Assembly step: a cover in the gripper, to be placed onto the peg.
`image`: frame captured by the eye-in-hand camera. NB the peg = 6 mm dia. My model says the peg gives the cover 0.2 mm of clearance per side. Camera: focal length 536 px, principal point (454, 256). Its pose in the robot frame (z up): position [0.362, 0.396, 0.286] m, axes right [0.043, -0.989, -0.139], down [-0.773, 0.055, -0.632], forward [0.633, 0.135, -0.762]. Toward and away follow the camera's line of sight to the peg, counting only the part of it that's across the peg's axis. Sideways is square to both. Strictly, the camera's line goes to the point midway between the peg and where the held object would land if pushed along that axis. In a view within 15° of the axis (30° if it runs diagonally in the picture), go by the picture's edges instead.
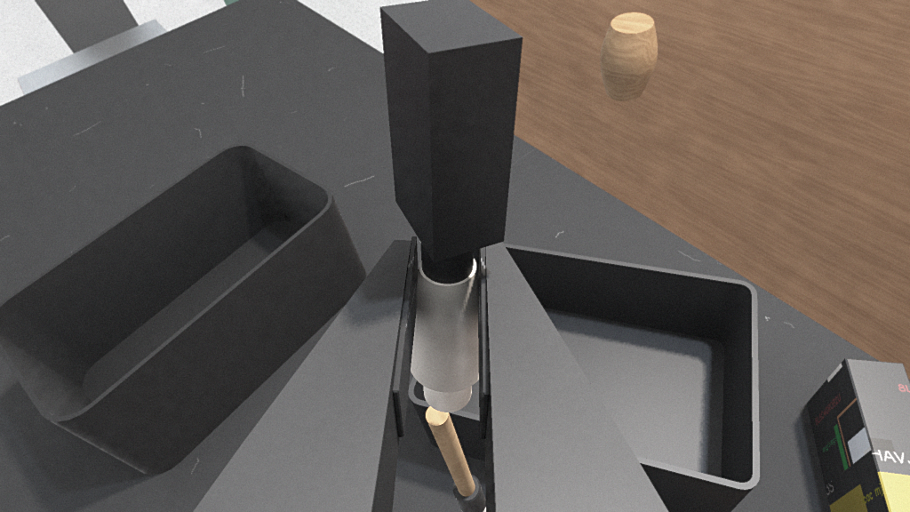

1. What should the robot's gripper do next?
Swing the cover's top 10.6° left and 4.6° closer to the camera, pivoting on its bottom. Shift the cover 4.3 mm left and 3.7 mm farther from the camera. Then slide it straight on.
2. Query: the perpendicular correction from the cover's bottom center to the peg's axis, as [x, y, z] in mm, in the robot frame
[1.8, 5.4, 0.0]
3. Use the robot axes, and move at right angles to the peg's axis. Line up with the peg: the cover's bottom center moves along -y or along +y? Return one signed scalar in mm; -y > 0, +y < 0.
-5.4
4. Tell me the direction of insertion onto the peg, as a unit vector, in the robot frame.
[0.00, 0.00, -1.00]
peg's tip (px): (437, 414)
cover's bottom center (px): (447, 391)
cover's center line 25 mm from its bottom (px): (447, 320)
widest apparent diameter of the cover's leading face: 48 px
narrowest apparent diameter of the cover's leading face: 41 px
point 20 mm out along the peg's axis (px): (422, 378)
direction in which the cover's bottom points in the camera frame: [-0.01, 0.74, 0.67]
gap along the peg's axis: 16.7 mm
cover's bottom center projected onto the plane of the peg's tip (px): (457, 420)
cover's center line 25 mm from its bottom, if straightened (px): (428, 335)
